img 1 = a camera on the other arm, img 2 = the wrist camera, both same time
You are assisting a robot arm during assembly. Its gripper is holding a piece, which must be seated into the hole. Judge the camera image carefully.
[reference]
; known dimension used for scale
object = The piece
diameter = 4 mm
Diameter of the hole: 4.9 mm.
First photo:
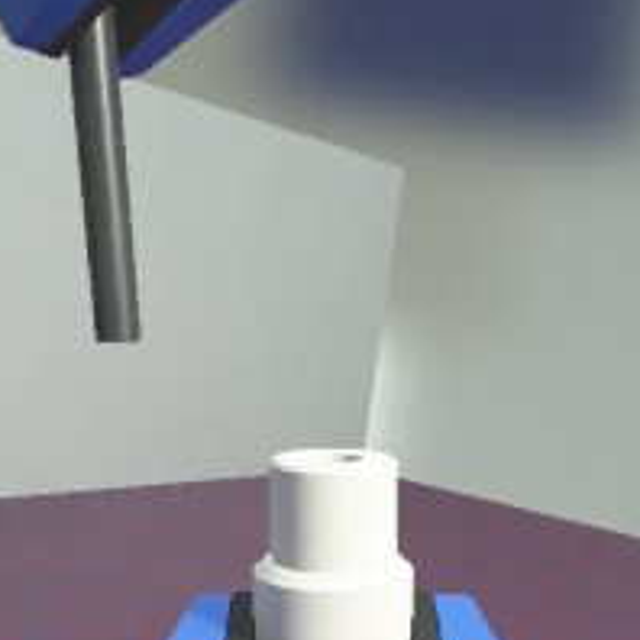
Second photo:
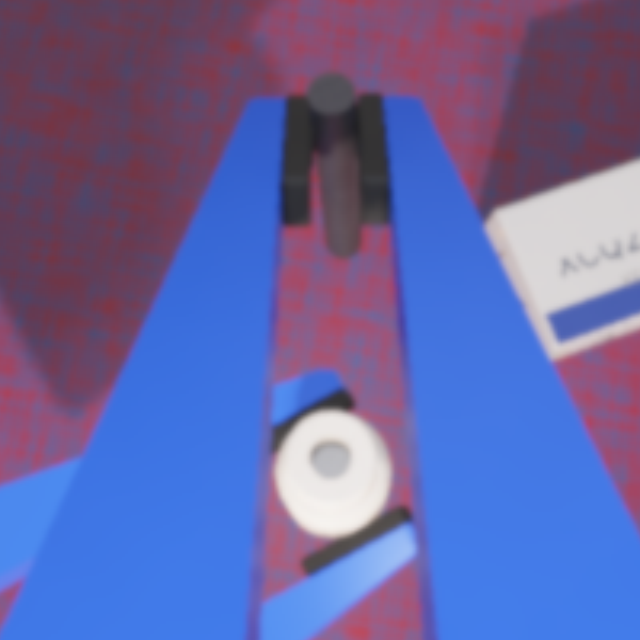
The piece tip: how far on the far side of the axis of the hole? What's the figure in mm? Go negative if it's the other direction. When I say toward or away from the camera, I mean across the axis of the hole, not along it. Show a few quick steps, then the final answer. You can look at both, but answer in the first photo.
Tip at (118, 341), hole at (332, 457)
Gap along the axis ≈ 8.5 mm
Pushed straight in, it lands at (125, 438)
Its miss has a component of 23.0 px to the far side
Scale that way ≈ 1.71 px/mm
Offset = 23.0 / 1.71 = 13.5 mm
Final answer: 13.5

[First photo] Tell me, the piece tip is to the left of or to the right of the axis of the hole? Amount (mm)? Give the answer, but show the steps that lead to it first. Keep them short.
Tip at (118, 341), hole at (332, 457)
Gap along the axis ≈ 8.5 mm
Pushed straight in, it lands at (125, 438)
Its miss has a component of 206.4 px left
Scale that way ≈ 11.54 px/mm
Offset = 206.4 / 11.54 = 17.9 mm
Final answer: 17.9 mm left
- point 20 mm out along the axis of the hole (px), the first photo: (332, 191)
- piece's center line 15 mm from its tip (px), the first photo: (102, 157)
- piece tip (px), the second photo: (343, 242)
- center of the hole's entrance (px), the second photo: (330, 457)
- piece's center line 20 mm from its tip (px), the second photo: (337, 165)
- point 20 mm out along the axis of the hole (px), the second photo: (323, 424)
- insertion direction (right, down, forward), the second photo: [0.04, 0.42, 0.91]
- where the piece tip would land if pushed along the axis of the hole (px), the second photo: (345, 266)
